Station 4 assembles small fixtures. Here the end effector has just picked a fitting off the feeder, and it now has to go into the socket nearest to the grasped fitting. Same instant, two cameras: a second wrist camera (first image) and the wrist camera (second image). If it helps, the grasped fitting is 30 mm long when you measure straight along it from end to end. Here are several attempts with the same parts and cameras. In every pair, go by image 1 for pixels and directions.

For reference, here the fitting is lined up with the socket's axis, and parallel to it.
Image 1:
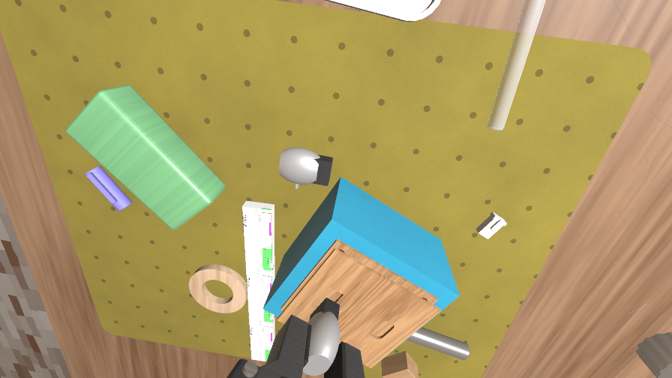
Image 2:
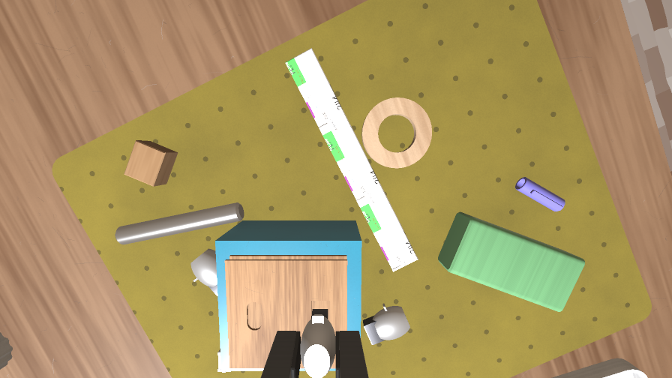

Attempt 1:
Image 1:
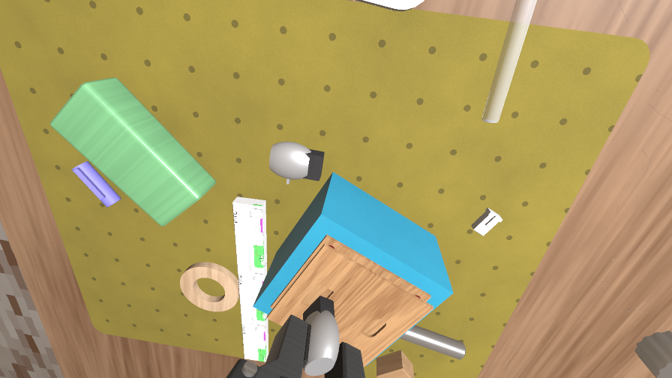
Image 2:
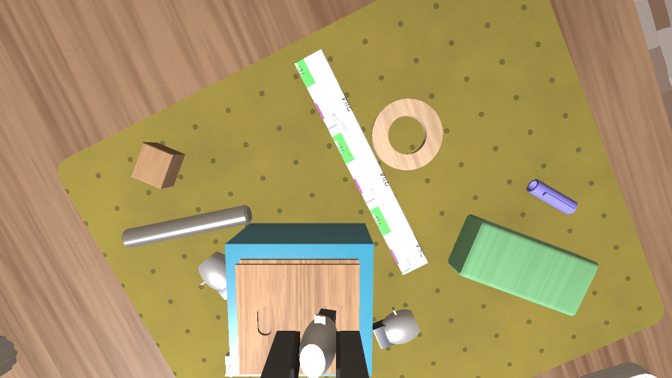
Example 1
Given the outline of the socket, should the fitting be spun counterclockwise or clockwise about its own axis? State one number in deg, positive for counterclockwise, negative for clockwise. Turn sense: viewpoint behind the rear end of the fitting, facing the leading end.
3
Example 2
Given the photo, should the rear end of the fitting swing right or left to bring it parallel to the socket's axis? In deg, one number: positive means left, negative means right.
11
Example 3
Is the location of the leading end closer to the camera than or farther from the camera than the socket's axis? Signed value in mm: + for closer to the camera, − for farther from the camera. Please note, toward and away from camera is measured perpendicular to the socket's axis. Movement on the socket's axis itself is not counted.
-2.0
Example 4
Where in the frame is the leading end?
[318, 306]
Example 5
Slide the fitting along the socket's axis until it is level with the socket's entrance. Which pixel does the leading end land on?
[319, 300]

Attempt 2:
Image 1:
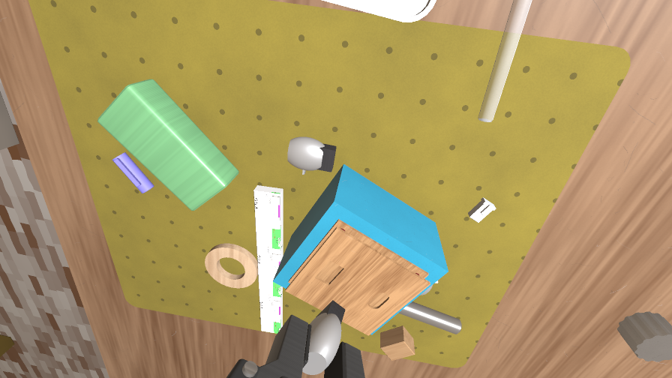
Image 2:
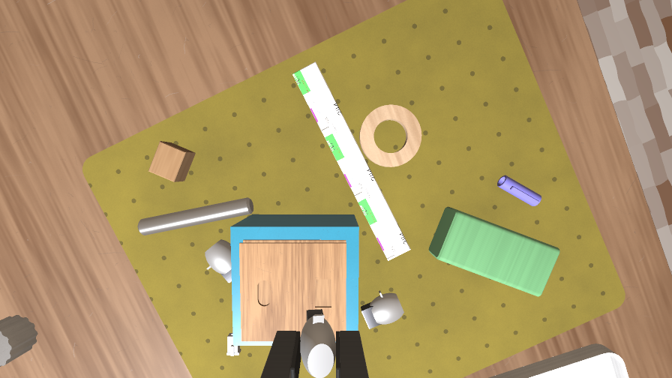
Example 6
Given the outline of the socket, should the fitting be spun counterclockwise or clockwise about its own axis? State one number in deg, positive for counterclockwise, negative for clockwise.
1
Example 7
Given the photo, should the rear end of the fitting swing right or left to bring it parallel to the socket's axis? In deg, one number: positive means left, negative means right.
-8
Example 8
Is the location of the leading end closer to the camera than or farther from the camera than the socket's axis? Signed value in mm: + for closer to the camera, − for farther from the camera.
1.9
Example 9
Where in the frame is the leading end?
[330, 312]
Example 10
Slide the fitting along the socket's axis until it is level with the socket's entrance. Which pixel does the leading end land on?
[337, 272]
